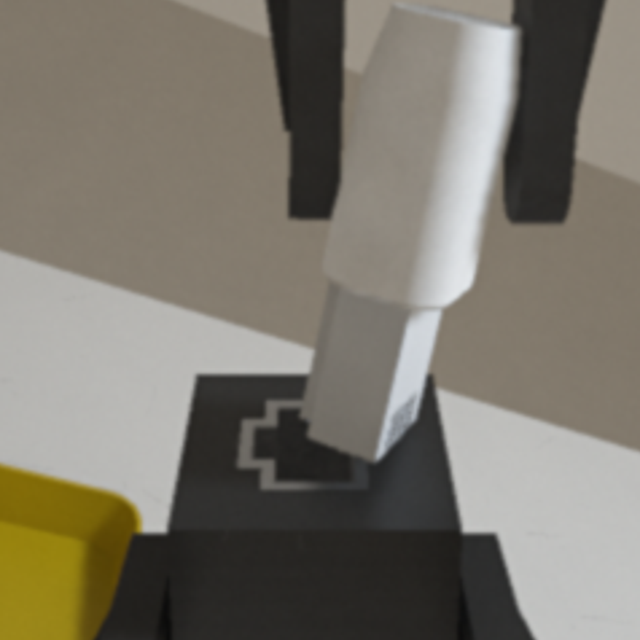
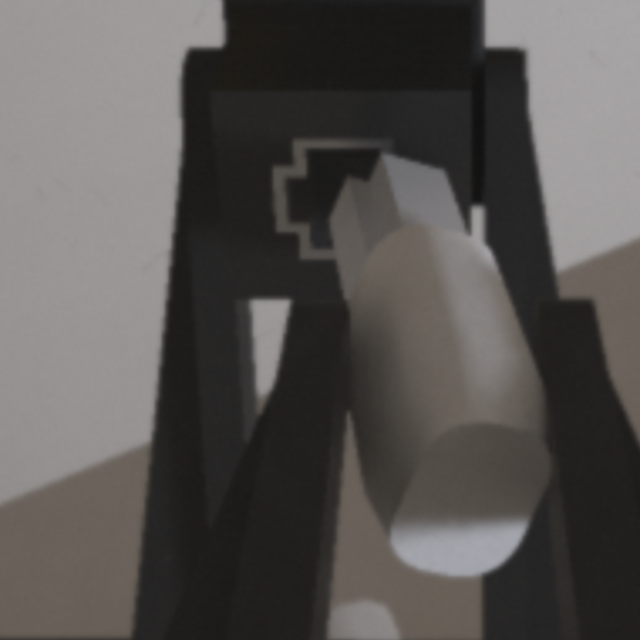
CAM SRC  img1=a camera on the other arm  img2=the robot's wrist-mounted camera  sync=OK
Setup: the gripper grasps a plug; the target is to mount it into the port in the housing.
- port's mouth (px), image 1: (314, 443)
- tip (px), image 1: (362, 429)
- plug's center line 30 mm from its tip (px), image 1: (434, 119)
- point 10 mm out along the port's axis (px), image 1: (314, 349)
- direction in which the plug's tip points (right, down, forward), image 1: [-0.20, 0.95, 0.24]
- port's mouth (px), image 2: (345, 199)
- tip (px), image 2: (390, 211)
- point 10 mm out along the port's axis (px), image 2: (336, 269)
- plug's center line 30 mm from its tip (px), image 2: (447, 415)
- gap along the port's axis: 1.6 mm
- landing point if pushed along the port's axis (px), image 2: (391, 201)
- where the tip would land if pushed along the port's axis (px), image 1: (362, 443)

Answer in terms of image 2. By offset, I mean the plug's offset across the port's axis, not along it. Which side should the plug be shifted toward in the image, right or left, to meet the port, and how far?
Left, 4.5 mm

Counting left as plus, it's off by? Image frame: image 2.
-4.5 mm

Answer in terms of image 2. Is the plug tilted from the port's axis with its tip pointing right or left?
left

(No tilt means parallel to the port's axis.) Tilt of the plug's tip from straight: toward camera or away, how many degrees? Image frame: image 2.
Away, 9°

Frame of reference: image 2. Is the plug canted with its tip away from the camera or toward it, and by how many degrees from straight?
Tip away from the camera, 9°

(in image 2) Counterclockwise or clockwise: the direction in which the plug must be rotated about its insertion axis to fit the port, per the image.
counterclockwise
